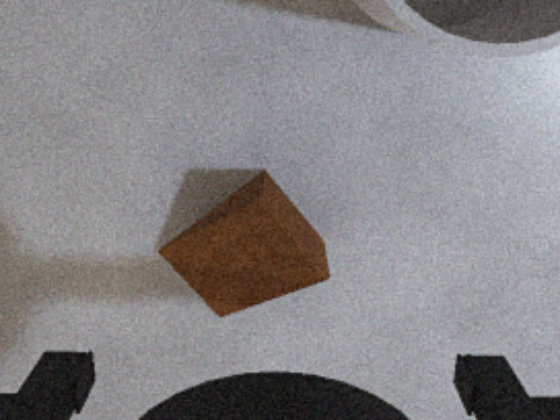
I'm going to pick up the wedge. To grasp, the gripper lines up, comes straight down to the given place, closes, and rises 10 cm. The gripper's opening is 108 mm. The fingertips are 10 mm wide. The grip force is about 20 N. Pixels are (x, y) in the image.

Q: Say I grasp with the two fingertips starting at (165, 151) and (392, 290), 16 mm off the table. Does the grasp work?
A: Yes.
